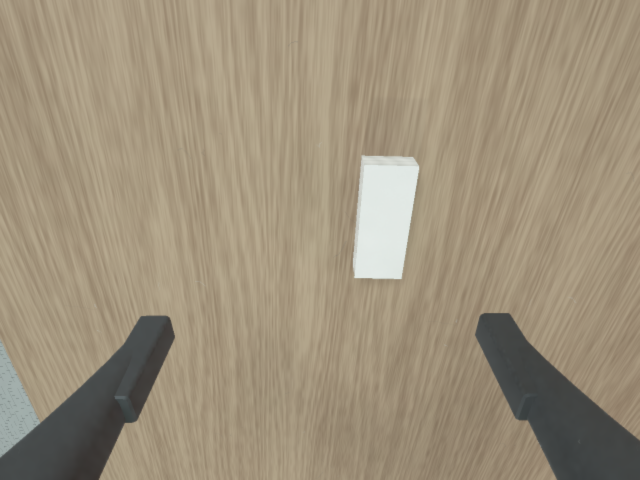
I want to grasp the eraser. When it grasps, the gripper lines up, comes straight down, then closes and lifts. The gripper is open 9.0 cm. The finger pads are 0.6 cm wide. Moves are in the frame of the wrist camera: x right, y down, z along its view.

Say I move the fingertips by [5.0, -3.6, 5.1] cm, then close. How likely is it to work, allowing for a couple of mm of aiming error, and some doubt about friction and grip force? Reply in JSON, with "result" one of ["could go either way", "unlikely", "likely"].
{"result": "likely"}
